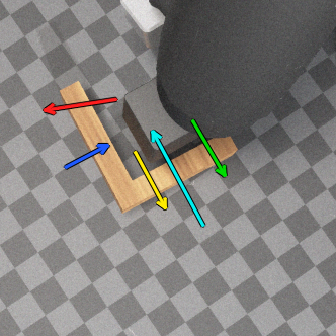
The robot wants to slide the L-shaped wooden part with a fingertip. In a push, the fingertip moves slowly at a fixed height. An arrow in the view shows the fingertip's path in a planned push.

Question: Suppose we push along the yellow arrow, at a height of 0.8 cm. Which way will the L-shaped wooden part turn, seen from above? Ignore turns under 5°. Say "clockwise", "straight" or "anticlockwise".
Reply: straight
